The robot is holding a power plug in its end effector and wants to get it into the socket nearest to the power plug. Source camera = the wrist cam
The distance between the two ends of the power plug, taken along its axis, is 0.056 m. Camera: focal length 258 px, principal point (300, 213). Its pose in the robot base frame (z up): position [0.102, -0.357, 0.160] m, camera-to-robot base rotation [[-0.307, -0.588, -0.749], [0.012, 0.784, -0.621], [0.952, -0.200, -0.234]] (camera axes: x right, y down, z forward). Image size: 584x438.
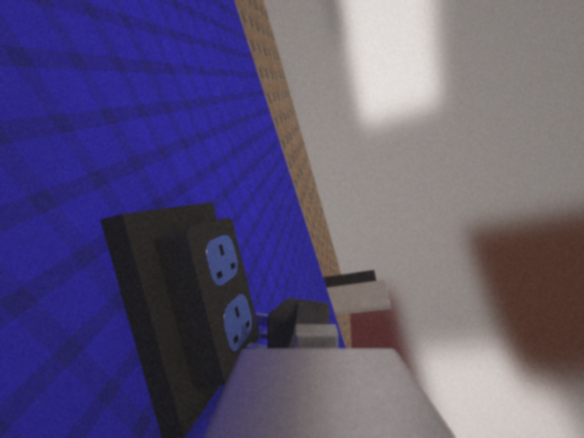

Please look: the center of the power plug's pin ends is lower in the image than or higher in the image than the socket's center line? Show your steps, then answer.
Tip at (255, 328), socket at (239, 320)
Gap along the axis ≈ 15.8 mm
Pushed straight in, it lands at (237, 329)
Its miss has a component of 8.9 px down in the image
Scale that way ≈ 1.33 px/mm
Offset = 8.9 / 1.33 = 6.7 mm
Answer: Lower
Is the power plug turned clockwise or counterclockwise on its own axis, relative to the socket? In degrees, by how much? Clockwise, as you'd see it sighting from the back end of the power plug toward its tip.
7° clockwise
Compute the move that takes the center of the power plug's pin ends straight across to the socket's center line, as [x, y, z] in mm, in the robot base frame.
[-1.2, -7.4, 0.0]
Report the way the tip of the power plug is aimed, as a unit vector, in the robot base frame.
[0.03, -0.22, -0.97]
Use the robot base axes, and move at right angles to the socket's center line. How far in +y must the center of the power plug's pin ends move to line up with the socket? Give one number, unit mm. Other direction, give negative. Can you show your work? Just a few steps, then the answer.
Move down in the image ≈ -6.7 mm, along [-0.29, 0.96, 0.00]
Move away from the camera ≈ 3.2 mm, along [-0.96, -0.29, 0.00]
y: -6.7 × 0.96 + 3.2 × -0.29 = -7.4 mm
Answer: -7.4
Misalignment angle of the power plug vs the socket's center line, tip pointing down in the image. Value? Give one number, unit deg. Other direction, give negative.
-13
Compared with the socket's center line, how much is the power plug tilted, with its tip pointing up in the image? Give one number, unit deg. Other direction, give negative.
13
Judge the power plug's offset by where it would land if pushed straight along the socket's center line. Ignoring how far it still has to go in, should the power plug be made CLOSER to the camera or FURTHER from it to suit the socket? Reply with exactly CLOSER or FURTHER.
FURTHER
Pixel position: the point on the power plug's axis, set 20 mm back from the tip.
(278, 332)
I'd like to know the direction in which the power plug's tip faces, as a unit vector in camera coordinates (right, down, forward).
[-0.94, 0.00, 0.34]
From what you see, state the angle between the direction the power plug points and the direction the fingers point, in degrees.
70
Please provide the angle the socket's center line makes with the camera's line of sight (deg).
61
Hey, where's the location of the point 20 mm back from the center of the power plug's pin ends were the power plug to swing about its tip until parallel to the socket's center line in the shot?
(279, 325)
